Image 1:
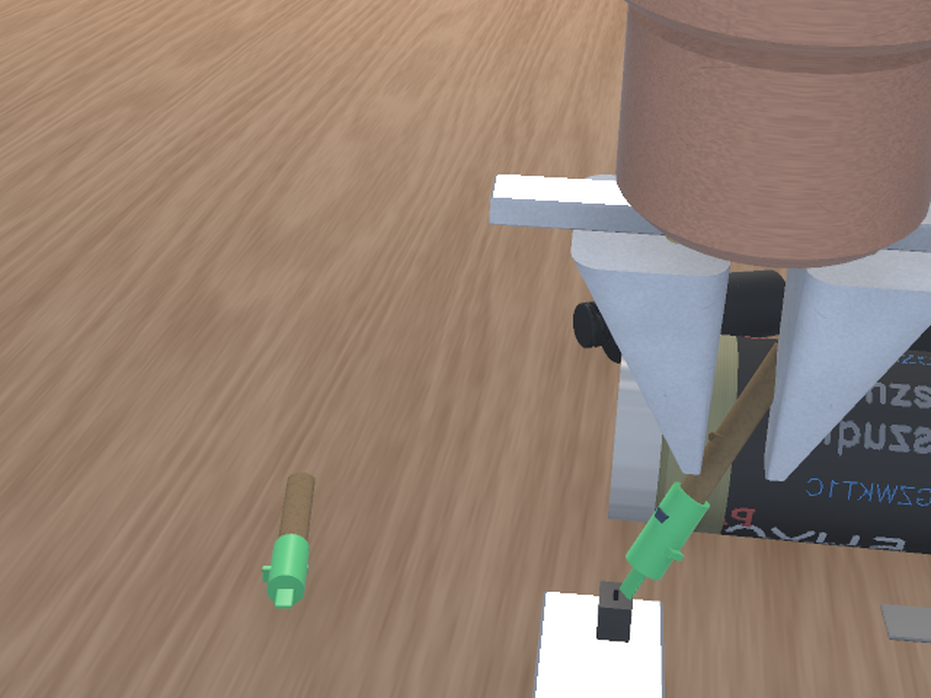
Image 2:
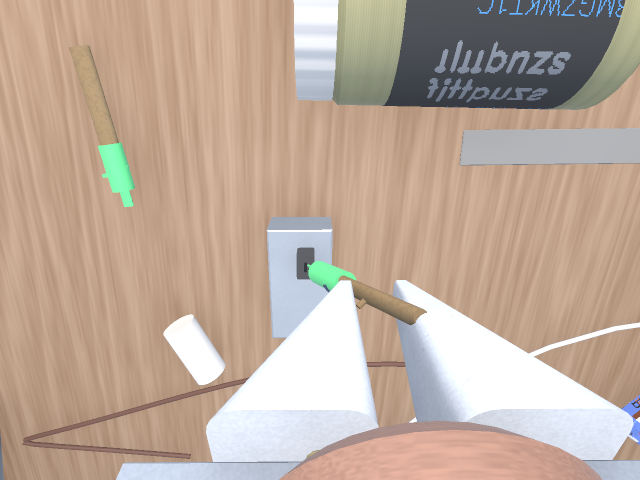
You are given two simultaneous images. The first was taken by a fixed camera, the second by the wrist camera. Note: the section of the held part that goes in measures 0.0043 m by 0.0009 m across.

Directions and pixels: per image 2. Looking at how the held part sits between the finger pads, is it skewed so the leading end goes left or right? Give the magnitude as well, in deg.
28° left
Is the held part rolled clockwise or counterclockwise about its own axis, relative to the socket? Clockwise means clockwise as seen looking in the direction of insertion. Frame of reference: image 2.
Counterclockwise
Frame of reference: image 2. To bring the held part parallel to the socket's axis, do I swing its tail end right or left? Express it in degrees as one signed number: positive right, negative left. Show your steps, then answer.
Leading end at (310, 268)
50 mm back along its center line: (387, 304)
If it were straight, that would be at (307, 341)
The difference has a component of 79.2 px right
At about 3.51 px/mm, that's 79.2 / 3.51 = 22.6 mm
Its tail end leans asin(22.6 / 50) = 27° that way, so its leading end points left
=> -27
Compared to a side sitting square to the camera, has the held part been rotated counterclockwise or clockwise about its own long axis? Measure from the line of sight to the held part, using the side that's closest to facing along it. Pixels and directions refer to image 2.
Clockwise
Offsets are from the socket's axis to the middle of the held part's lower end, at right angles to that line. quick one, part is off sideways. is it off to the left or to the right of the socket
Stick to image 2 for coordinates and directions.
to the right
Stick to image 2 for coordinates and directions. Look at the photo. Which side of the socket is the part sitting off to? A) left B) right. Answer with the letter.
B
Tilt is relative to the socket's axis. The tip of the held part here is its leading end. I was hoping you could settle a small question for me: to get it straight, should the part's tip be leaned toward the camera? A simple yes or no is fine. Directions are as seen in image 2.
Yes
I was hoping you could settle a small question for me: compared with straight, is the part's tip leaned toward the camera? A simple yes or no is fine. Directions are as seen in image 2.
No
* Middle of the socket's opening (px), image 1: (616, 595)
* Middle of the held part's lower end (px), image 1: (624, 594)
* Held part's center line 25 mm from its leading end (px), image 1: (686, 502)
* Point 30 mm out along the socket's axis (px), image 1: (626, 474)
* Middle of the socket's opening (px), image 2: (305, 267)
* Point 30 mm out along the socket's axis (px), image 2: (303, 304)
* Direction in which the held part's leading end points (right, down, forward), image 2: [-0.47, -0.14, 0.87]
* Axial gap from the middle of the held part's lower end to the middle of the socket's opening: 0.5 mm
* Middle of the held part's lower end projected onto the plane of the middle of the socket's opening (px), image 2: (310, 267)
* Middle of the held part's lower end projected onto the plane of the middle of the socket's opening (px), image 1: (624, 596)
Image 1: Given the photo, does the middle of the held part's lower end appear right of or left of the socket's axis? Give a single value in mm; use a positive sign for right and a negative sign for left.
1.9
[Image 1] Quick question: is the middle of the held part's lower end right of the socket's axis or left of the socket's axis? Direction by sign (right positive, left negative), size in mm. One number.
1.9
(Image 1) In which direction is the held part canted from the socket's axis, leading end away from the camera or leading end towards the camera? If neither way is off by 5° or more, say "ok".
Towards
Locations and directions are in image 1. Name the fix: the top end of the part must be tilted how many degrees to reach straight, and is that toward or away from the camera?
11 degrees toward the camera
